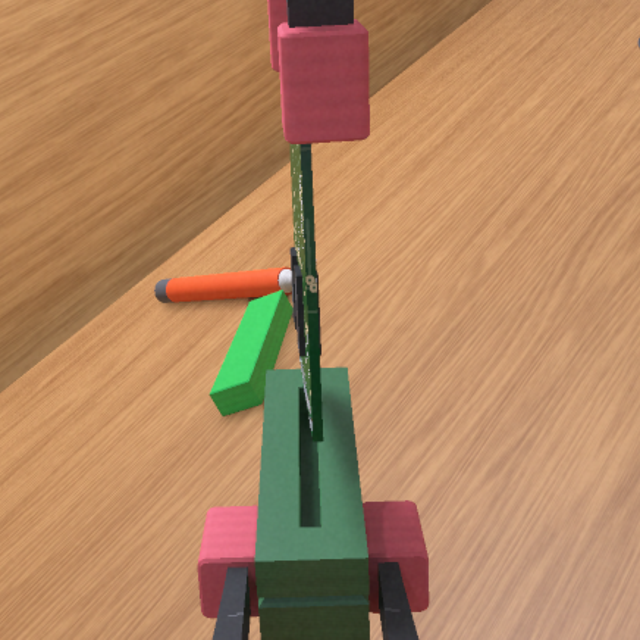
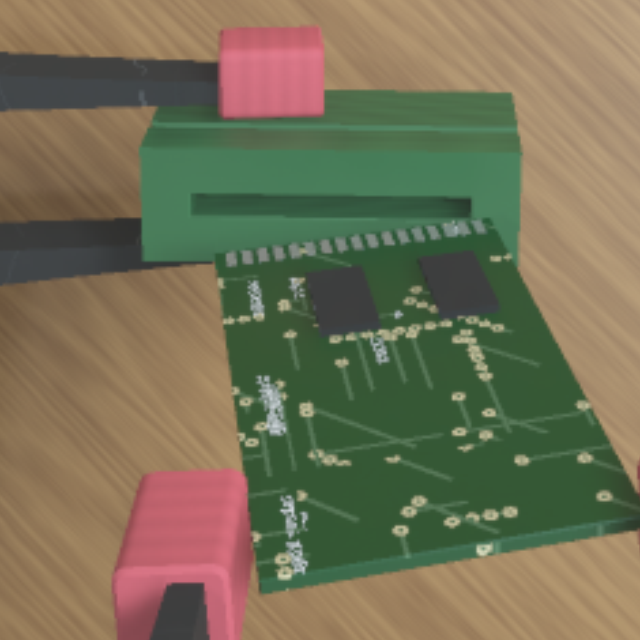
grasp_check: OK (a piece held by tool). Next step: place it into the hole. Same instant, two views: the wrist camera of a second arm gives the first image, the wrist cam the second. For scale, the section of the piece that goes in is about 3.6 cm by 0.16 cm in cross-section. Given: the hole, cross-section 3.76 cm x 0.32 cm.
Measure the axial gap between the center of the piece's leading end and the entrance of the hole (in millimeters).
8 mm

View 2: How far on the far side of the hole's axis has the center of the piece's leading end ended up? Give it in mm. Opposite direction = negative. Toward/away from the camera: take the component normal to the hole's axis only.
0

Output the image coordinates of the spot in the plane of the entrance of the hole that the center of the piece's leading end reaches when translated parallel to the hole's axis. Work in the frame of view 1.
[311, 435]

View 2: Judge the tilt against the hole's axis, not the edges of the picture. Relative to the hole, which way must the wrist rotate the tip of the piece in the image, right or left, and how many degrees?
Right, 11 degrees

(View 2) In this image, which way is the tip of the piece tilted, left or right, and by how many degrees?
Left, 11 degrees

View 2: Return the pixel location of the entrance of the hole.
[330, 207]

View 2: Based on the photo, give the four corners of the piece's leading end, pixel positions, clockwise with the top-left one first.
[214, 253], [489, 217], [490, 228], [215, 264]

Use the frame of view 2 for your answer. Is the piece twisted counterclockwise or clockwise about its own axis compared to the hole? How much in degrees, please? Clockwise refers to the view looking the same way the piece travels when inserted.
Counterclockwise, 4 degrees

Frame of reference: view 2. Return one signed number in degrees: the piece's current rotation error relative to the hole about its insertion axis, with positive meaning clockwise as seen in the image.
-4

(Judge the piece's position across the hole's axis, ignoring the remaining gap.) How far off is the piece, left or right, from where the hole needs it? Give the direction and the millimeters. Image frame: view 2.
4 mm right

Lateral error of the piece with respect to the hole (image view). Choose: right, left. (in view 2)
Right

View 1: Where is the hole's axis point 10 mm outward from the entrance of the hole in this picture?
[306, 399]

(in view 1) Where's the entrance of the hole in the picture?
[308, 448]

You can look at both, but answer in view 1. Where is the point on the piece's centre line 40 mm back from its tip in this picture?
[300, 169]

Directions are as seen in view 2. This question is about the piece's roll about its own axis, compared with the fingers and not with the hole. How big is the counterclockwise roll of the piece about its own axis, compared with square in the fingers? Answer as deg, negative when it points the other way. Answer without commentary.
0

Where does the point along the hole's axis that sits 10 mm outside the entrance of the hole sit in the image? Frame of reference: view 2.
[326, 242]

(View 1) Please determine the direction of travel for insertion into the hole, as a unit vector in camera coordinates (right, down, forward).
[0.05, 0.94, 0.35]

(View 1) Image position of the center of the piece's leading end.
[309, 395]

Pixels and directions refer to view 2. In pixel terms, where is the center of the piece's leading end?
[354, 240]

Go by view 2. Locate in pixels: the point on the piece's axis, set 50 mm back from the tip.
[431, 473]

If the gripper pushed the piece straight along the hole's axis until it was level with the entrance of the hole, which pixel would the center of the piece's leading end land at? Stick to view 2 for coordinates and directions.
[356, 212]

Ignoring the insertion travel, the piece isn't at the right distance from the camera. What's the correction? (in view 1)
Bring it closer to the camera.
